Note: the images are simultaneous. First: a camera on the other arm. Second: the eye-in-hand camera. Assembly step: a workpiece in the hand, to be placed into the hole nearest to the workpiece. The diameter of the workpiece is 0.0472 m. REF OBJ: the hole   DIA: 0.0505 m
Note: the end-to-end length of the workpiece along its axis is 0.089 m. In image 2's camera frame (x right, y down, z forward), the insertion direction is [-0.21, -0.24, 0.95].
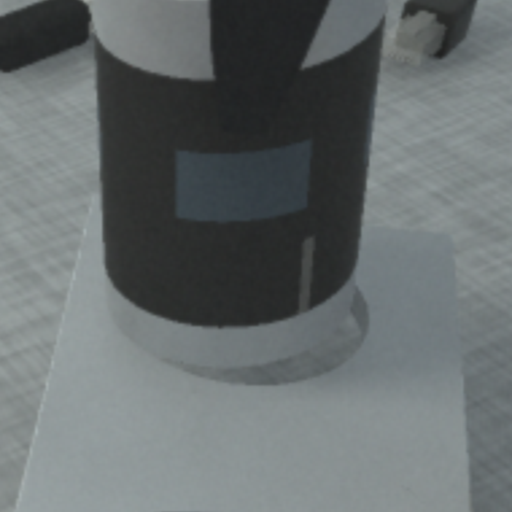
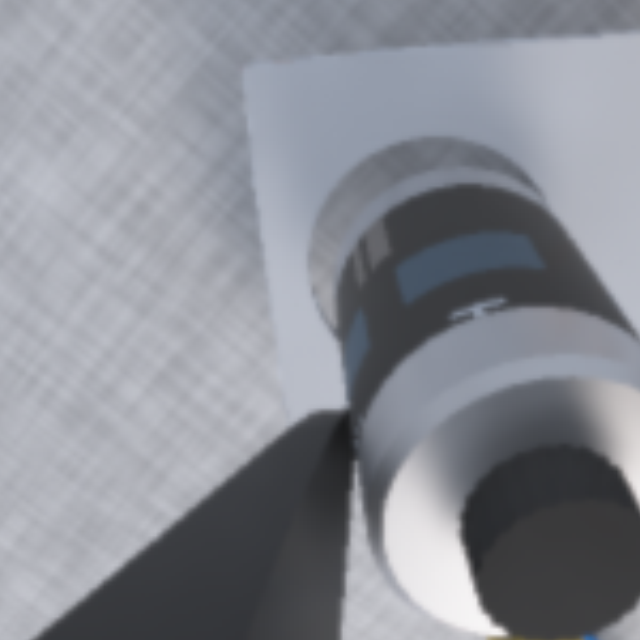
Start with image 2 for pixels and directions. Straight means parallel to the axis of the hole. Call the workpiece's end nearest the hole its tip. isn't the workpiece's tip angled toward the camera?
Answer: yes
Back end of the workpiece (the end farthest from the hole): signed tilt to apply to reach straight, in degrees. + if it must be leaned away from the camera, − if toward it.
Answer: -8°
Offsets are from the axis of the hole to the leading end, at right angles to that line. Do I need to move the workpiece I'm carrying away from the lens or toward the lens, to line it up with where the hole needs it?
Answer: I need to move it toward the lens.
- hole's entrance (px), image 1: [238, 303]
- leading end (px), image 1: [226, 297]
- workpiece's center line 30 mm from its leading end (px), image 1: [230, 169]
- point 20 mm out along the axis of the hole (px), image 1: [256, 220]
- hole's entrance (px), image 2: [435, 262]
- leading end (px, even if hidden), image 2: [452, 278]
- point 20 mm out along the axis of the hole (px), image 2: [447, 293]
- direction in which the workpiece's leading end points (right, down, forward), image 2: [-0.23, -0.37, 0.90]
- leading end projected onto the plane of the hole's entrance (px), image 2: [451, 274]
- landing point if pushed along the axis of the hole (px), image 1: [224, 310]
